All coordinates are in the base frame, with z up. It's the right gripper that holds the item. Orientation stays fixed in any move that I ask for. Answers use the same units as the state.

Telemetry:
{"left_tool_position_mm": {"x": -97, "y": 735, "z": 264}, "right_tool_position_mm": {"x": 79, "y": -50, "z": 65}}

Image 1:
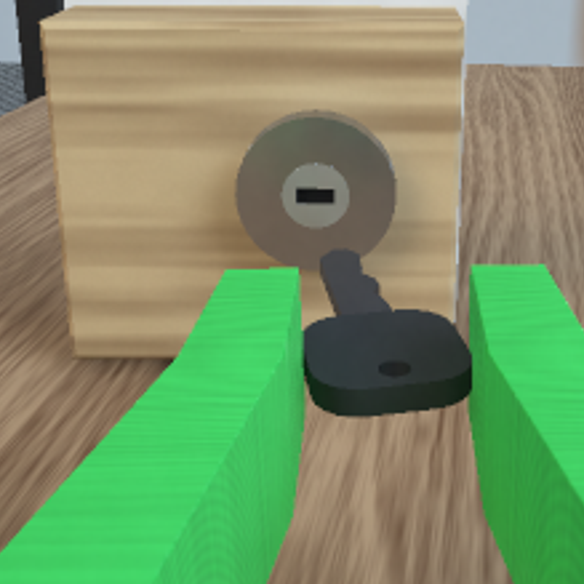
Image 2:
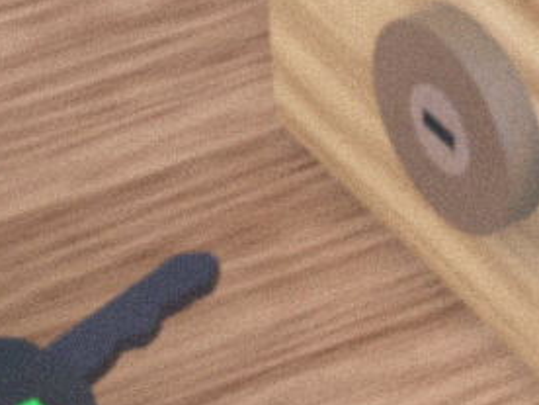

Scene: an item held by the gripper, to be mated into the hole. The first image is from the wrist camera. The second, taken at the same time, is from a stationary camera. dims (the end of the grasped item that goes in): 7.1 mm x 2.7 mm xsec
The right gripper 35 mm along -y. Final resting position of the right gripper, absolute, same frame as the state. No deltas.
{"x": 79, "y": -85, "z": 65}
